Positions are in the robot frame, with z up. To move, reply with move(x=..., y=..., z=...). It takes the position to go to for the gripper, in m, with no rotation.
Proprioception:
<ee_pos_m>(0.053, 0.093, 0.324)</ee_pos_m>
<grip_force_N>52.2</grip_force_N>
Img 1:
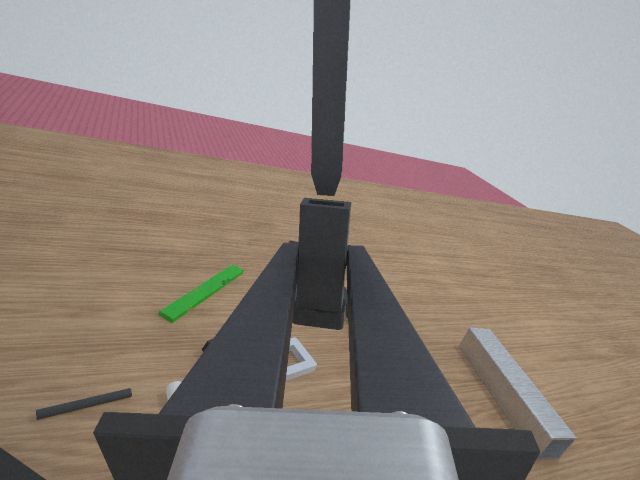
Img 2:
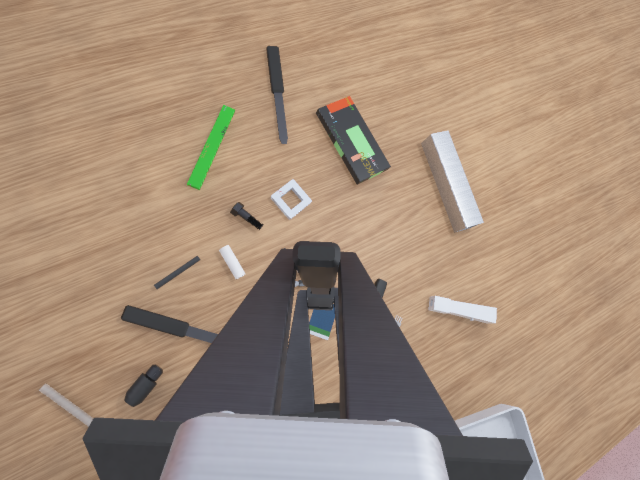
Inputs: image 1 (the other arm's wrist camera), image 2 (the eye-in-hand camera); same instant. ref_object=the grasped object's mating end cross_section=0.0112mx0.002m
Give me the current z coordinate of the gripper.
0.324 m
